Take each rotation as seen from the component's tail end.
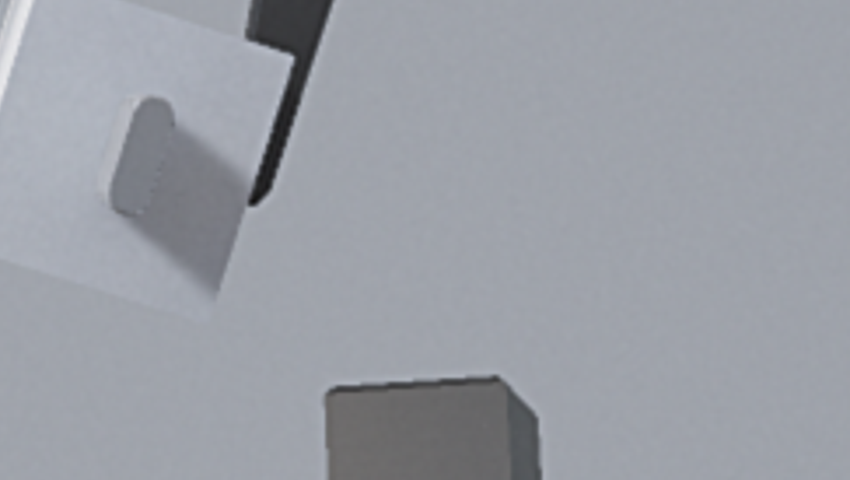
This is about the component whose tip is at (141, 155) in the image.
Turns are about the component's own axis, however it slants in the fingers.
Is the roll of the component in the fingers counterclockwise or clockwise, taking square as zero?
Counterclockwise
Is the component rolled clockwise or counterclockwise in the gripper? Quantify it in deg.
7 degrees counterclockwise
